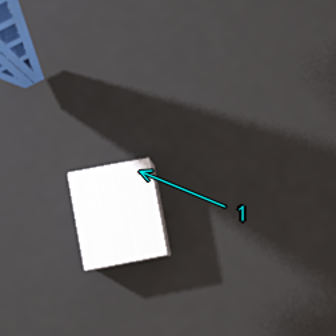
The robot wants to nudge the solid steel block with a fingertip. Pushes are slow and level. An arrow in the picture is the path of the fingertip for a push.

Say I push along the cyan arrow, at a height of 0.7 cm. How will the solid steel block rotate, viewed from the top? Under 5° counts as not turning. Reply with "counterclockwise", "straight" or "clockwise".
counterclockwise
